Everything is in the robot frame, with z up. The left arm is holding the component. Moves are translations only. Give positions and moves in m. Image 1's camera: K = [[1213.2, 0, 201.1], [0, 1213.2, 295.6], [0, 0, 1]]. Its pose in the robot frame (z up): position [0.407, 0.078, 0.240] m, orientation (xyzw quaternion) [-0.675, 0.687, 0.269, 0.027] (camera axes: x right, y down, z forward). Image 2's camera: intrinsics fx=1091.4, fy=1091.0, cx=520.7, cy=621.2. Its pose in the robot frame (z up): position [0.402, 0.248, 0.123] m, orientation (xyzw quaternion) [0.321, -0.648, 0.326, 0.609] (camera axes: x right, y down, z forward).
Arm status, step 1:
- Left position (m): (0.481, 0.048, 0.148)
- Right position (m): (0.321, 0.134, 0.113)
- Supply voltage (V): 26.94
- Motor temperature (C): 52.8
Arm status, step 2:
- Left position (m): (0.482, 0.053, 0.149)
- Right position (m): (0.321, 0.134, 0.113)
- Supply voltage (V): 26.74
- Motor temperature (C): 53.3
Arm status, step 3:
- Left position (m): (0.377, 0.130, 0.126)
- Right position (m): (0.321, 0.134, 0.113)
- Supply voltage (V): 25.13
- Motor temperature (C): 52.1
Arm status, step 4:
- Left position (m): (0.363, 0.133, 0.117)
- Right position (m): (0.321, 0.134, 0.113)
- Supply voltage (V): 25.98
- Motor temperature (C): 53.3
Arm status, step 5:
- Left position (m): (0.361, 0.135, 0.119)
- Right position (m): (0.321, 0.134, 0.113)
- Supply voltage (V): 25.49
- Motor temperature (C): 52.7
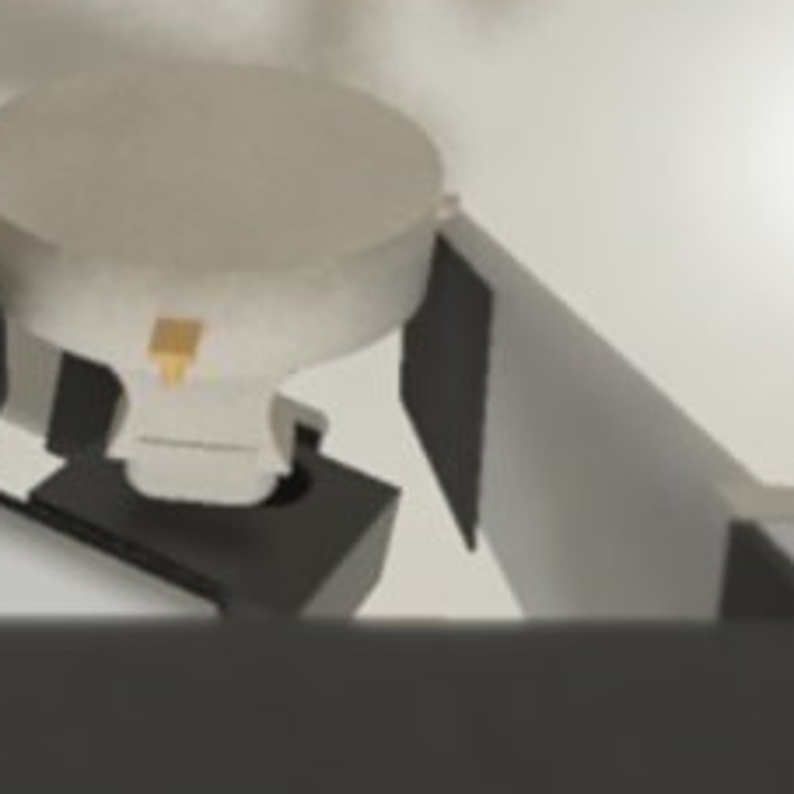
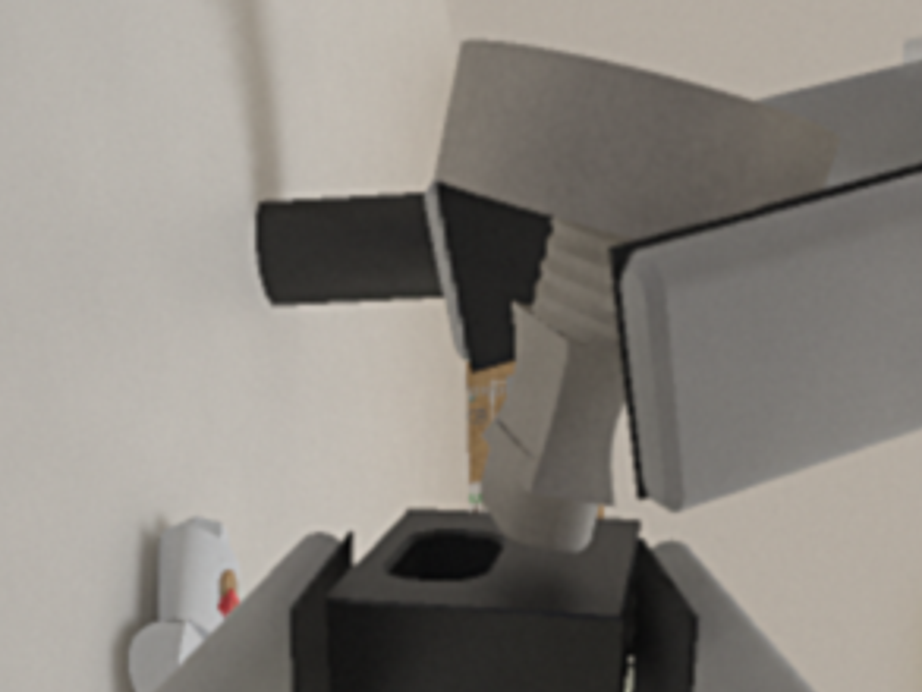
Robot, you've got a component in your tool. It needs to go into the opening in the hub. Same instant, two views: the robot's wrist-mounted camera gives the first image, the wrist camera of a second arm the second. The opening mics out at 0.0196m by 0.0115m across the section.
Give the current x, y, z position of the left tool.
(0.361, 0.135, 0.119)
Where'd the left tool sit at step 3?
(0.377, 0.130, 0.126)
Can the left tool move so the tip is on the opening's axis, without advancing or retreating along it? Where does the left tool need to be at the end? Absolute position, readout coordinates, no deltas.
(0.361, 0.134, 0.109)
